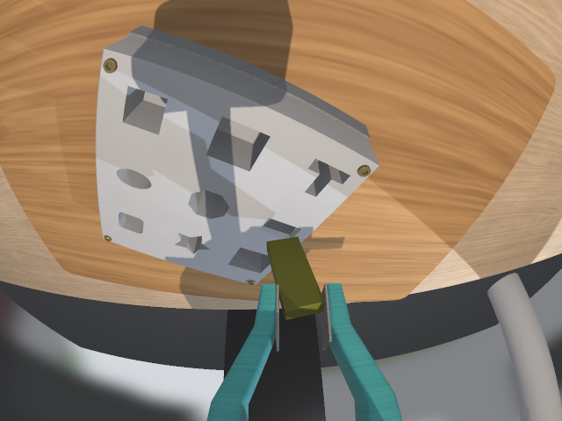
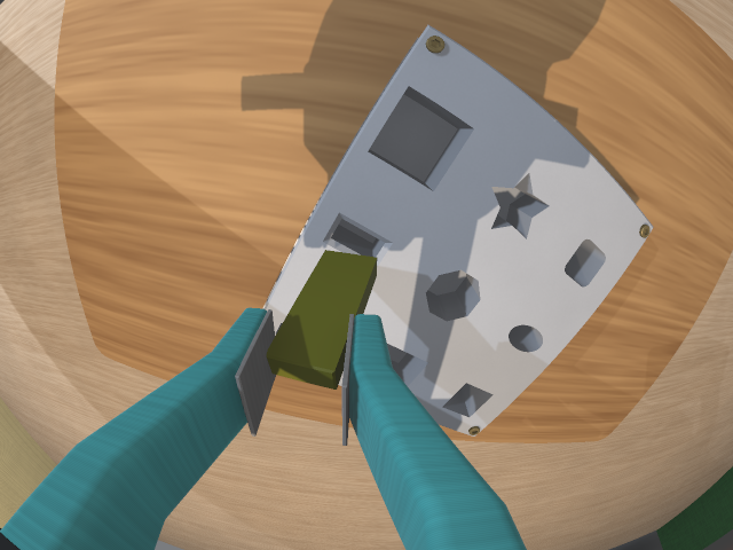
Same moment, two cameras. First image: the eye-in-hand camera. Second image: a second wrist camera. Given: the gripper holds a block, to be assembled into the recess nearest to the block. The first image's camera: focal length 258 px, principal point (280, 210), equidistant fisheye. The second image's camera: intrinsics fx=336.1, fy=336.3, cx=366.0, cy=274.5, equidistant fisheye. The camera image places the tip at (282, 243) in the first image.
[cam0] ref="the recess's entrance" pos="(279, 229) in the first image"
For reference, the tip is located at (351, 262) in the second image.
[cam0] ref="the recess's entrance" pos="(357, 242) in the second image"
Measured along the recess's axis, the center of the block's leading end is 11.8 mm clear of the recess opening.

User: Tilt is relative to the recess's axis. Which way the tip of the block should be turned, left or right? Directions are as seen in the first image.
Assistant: It should be turned to the right.
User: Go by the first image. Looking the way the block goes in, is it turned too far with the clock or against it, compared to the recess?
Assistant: Against it
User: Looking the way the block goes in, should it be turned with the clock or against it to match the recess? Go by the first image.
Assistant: With it
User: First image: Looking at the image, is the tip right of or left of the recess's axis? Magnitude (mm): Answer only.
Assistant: Right, 1.5 mm
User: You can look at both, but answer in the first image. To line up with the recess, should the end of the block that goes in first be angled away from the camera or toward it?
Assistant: toward
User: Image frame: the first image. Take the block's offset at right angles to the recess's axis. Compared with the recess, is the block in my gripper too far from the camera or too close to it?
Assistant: It's too close to the camera.
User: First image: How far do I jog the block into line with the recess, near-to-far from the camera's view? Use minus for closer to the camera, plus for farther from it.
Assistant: +2.9 mm
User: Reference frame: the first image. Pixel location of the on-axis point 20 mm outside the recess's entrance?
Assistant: (279, 259)
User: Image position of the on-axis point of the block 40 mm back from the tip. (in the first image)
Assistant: (302, 304)
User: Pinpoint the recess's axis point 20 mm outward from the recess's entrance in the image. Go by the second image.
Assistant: (355, 264)
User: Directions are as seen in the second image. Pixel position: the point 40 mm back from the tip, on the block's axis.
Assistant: (306, 360)
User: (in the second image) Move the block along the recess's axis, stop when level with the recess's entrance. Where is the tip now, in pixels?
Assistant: (353, 249)
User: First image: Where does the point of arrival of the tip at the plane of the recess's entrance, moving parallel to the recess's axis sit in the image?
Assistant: (282, 226)
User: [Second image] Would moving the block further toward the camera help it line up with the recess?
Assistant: Yes
